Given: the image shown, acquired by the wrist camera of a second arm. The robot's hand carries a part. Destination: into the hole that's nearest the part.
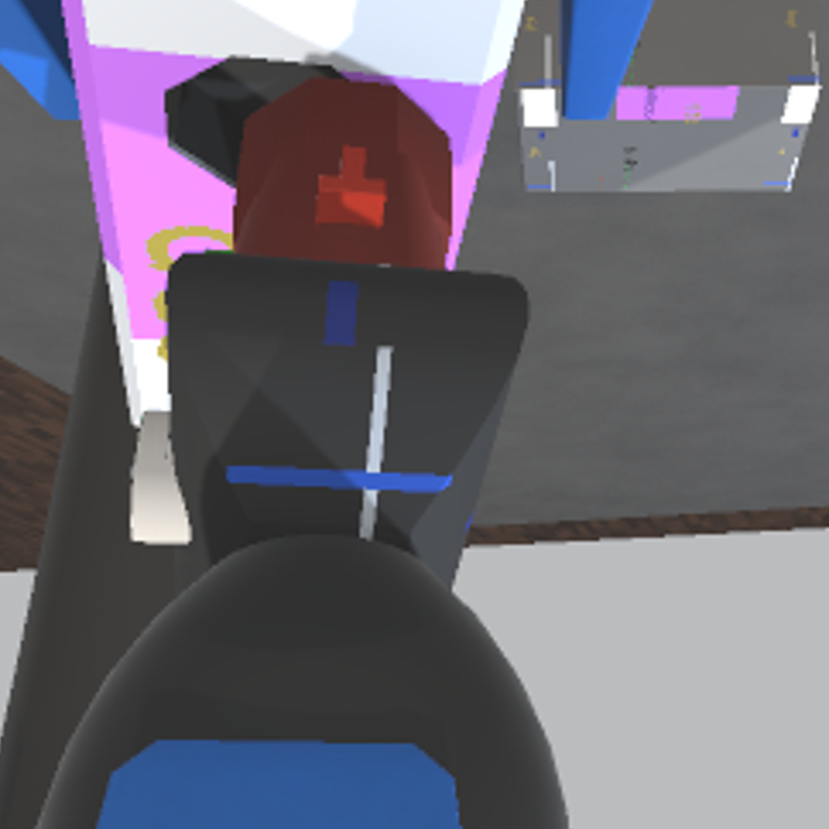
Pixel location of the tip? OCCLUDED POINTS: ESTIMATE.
(346, 151)

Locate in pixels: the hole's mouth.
(279, 130)

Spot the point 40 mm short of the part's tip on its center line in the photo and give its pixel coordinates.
(320, 640)

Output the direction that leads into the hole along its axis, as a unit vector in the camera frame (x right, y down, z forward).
[-0.01, -0.85, 0.53]

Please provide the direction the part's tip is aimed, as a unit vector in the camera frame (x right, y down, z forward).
[-0.05, -0.74, 0.67]

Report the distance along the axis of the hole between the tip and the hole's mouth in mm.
1.5 mm

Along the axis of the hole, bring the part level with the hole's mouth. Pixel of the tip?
(347, 136)

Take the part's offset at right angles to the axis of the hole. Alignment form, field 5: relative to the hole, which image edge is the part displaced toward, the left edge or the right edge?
Right edge

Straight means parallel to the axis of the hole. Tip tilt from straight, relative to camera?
10° away from the camera.
